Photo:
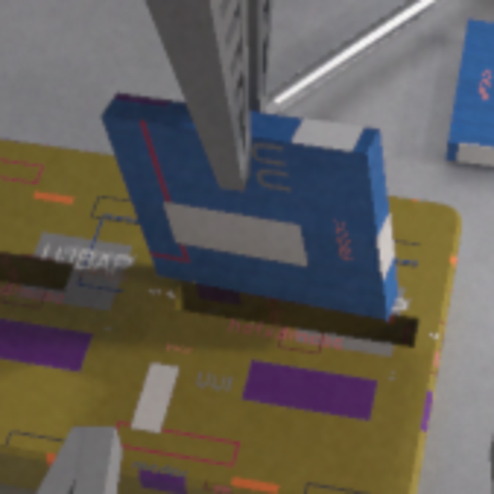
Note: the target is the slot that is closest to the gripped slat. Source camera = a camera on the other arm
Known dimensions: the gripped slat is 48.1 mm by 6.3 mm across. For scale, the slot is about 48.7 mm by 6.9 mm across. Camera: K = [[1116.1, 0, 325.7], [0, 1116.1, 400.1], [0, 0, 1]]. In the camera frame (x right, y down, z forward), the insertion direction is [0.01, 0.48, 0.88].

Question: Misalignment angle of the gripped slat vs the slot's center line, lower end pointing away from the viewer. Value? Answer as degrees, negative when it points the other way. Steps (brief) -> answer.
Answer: Lower end at [275, 285]
20 mm back along its center line: [256, 210]
If it were straight, that would be at [268, 221]
The difference has a component of 13.4 px away from the viewer
At about 4.48 px/mm, that's 13.4 / 4.48 = 3.0 mm
Its rear end leans asin(3.0 / 20) = 9° that way, so its lower end points toward the viewer
Answer: -9
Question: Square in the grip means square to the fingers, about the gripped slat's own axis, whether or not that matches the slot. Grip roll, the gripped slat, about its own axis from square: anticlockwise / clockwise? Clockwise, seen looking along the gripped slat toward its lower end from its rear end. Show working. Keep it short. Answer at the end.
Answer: Across its lower end, its midline runs from [164, 264] to [393, 308]
Square in the fingers, that would run from [158, 277] to [397, 294]
So it's rolled about 8° clockwise
Answer: clockwise
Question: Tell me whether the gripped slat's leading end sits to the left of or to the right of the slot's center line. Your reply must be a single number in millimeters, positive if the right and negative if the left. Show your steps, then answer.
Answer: Lower end at [275, 285], slot at [294, 312]
Gap along the axis ≈ 6.6 mm
Pushed straight in, it lands at [276, 304]
Its miss has a component of 16.6 px to the left
Scale that way ≈ 5.06 px/mm
Offset = 16.6 / 5.06 = 3.3 mm
Answer: -3.3
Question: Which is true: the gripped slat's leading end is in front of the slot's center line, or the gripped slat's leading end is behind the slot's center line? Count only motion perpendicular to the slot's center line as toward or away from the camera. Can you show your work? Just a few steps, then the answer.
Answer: Lower end at [275, 285], slot at [294, 312]
Gap along the axis ≈ 6.6 mm
Pushed straight in, it lands at [276, 304]
Its miss has a component of 9.7 px away from the viewer
Scale that way ≈ 4.23 px/mm
Offset = 9.7 / 4.23 = 2.3 mm
Answer: behind
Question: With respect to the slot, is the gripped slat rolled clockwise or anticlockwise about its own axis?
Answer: clockwise
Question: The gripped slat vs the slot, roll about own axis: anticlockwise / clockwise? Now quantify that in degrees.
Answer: 8° clockwise
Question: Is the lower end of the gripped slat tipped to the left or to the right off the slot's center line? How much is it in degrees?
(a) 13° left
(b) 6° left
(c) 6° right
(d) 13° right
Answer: c
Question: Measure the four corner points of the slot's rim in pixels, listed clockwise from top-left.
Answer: [179, 279], [419, 317], [413, 347], [170, 308]
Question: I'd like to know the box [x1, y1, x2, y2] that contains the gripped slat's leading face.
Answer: [157, 253, 398, 320]
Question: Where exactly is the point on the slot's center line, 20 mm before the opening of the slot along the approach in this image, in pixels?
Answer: [289, 252]
